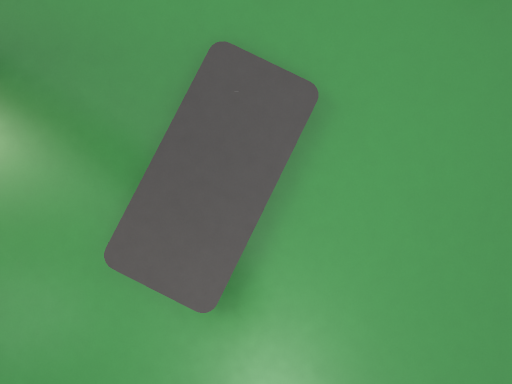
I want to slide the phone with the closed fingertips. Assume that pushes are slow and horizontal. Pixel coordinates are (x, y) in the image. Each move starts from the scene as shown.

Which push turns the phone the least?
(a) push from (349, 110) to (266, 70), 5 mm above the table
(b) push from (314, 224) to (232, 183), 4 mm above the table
(b)

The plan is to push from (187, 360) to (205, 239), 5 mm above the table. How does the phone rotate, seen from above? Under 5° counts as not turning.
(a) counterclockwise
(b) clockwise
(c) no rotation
c

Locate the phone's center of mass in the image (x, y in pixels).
(214, 174)
